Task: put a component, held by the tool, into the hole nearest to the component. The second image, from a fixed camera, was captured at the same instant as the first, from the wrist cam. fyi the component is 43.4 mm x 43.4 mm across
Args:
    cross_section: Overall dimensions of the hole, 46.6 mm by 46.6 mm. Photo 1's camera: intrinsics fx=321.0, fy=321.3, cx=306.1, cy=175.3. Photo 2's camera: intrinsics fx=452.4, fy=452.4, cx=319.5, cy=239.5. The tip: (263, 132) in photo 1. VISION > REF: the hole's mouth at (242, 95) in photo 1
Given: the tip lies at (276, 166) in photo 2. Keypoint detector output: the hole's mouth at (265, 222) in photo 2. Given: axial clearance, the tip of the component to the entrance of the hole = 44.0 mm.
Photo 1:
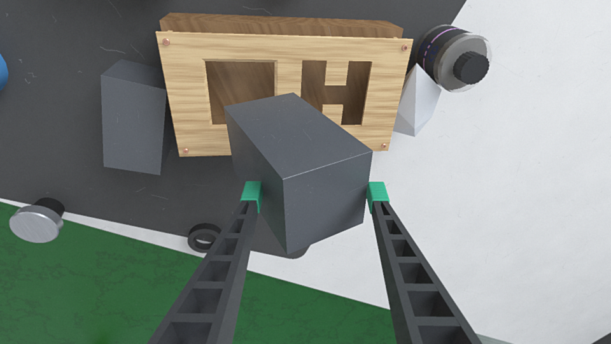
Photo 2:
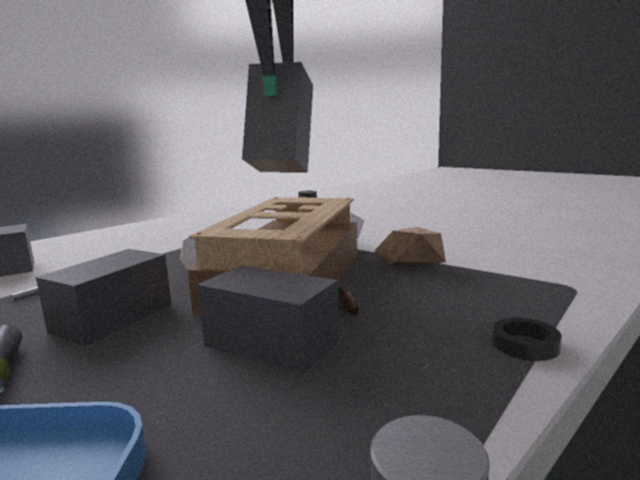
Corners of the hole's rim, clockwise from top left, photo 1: (204, 61), (274, 62), (274, 125), (212, 125)
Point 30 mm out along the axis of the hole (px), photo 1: (241, 112)
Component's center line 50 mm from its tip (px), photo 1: (300, 172)
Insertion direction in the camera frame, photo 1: [-0.15, -0.56, 0.82]
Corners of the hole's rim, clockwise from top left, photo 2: (226, 227), (251, 215), (301, 216), (282, 229)
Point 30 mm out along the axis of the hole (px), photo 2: (263, 185)
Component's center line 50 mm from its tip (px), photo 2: (280, 107)
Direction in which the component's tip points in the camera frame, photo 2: [-0.06, 1.00, -0.08]
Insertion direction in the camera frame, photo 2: [0.04, 0.97, 0.25]
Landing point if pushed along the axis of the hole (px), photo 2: (279, 219)
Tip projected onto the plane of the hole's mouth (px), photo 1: (260, 105)

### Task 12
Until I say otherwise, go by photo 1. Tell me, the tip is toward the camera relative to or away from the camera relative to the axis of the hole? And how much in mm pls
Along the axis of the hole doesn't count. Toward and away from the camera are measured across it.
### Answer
Away, 7.0 mm

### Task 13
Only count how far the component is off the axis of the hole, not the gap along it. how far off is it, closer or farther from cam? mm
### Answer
farther, 7.0 mm

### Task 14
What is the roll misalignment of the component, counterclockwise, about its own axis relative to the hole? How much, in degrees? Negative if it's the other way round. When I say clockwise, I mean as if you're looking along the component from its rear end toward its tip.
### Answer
4

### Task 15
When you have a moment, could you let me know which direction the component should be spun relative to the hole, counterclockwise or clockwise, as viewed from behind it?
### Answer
Clockwise

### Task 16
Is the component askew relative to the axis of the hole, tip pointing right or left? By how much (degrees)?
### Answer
Left, 20°
